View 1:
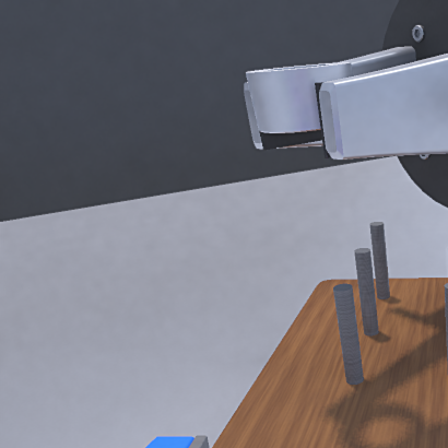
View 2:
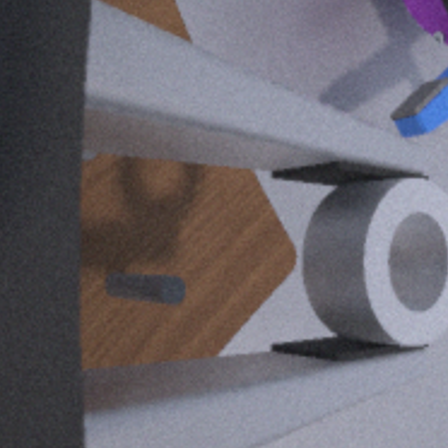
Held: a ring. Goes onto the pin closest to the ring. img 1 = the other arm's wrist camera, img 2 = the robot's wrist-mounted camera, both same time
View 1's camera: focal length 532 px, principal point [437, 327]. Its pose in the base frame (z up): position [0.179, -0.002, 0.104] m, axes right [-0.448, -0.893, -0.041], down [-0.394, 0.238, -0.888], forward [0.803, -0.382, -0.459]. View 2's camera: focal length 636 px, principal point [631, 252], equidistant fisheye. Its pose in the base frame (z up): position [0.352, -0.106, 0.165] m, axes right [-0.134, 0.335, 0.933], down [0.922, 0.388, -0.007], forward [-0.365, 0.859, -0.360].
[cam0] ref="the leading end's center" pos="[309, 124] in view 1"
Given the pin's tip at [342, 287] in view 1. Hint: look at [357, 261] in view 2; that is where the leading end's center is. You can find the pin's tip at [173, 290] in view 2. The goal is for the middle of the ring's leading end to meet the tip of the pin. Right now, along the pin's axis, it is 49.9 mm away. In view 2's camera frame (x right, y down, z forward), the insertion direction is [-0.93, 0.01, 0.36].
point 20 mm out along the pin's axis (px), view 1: [334, 226]
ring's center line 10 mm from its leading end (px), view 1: [301, 82]
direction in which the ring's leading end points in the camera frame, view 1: [0.08, 0.88, 0.48]
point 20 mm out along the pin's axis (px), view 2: [221, 293]
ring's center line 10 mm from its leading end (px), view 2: [403, 261]
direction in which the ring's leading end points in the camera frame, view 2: [-0.95, -0.01, 0.32]
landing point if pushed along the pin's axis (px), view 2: [205, 260]
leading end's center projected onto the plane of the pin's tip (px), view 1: [334, 300]

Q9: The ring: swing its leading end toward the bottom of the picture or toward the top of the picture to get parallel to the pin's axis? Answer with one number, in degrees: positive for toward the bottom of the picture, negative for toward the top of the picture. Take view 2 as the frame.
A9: 0.7

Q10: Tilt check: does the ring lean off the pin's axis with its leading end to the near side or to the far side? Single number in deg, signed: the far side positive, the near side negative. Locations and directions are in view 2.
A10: -2.4

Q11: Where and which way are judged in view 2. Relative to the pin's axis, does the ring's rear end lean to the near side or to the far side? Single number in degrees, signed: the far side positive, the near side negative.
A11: 2.4

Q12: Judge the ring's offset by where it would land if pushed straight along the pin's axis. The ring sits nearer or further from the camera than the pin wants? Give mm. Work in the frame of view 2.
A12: Further, 8.0 mm.

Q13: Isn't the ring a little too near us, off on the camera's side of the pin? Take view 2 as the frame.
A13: No

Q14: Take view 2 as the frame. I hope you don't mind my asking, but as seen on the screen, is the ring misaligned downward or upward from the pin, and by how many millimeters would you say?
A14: Upward, 6.4 mm
